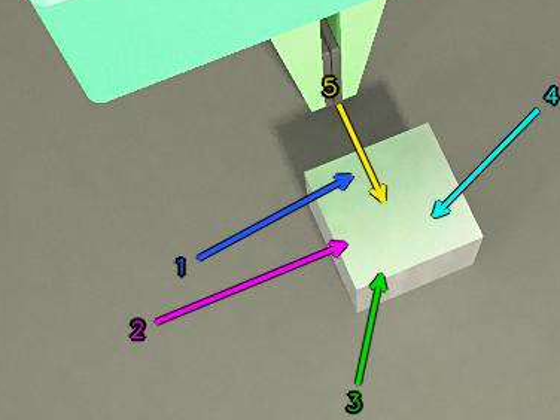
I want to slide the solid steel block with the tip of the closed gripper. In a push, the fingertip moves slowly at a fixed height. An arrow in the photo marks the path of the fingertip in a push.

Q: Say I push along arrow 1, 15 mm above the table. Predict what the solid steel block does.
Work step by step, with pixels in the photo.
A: The push goes from (199, 257) to (349, 176).
In the photo, it goes mostly right.
The center of mass is at (391, 219). Projected to the push's height, it's at (392, 215).
The push's line passes above the center of mass.
Pushing right, above the center of mass, turns it clockwise.
Answer: It slides, and turns clockwise by about 30° (seen from above).
